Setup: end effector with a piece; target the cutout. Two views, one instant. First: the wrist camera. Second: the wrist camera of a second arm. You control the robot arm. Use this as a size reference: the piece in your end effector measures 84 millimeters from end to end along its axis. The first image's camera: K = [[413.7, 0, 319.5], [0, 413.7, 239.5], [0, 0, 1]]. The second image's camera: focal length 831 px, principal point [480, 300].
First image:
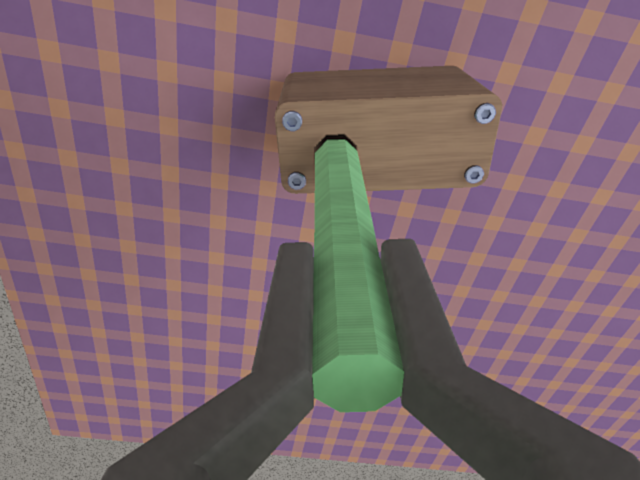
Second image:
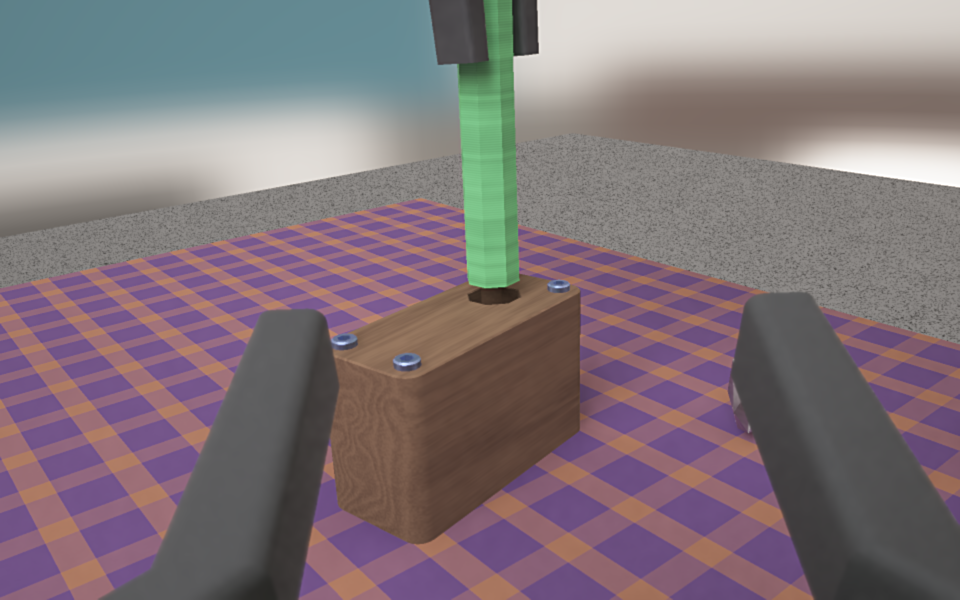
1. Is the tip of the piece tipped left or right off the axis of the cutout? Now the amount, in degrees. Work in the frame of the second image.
0 degrees

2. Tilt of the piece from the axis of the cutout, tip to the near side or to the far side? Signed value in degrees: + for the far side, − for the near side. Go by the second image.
0

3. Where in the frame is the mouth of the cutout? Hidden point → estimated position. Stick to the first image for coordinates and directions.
[335, 154]

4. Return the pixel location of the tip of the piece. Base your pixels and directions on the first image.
[336, 160]

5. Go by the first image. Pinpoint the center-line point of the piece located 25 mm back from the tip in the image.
[339, 197]

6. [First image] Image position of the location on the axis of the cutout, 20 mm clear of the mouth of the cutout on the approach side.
[338, 181]

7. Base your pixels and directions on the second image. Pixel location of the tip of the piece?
[493, 279]

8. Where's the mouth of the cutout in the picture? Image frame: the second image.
[494, 295]

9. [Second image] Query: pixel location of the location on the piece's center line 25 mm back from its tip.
[489, 186]

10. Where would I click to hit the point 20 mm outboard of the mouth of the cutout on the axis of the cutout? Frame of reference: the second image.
[491, 223]

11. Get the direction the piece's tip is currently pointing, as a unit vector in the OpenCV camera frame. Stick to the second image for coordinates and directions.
[0.04, 0.94, 0.35]

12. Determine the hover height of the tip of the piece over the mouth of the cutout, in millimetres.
5

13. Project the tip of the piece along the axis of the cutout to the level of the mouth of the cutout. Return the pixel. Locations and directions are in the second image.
[493, 295]

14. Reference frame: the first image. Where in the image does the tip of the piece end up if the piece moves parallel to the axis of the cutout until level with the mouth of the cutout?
[335, 154]
